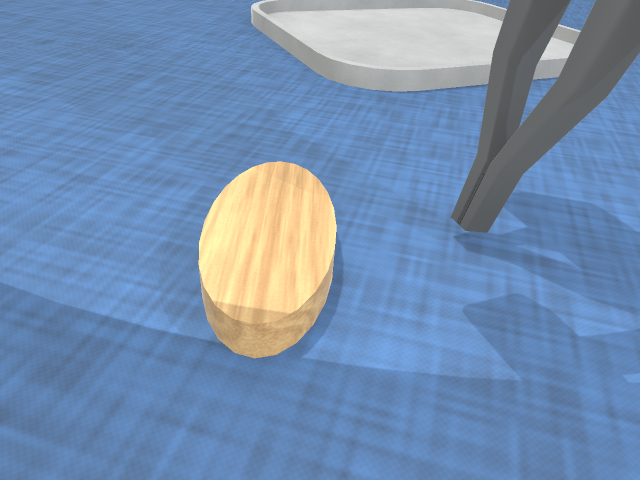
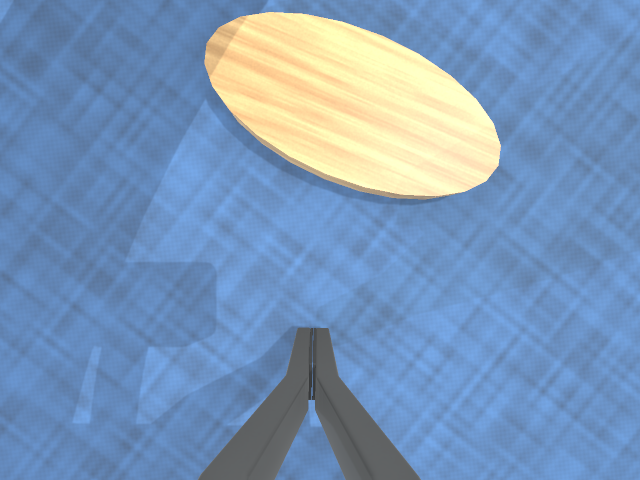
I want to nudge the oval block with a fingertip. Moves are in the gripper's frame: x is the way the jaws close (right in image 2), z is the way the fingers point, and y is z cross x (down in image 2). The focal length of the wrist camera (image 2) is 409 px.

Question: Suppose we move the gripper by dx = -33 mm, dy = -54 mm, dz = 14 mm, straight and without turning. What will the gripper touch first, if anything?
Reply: Nothing

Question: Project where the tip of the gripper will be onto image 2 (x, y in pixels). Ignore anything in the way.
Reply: (216, 177)

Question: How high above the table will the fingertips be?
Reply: 7 mm
